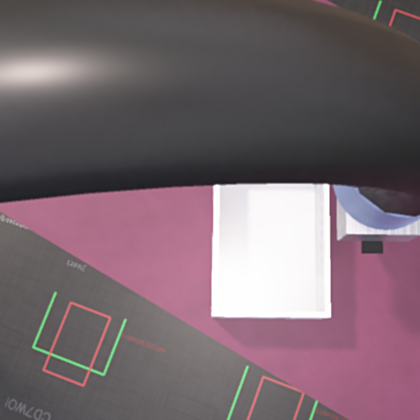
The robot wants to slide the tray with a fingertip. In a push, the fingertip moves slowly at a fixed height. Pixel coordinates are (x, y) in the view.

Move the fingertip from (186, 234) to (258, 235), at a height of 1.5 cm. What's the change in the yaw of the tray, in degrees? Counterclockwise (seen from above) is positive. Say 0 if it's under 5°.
0
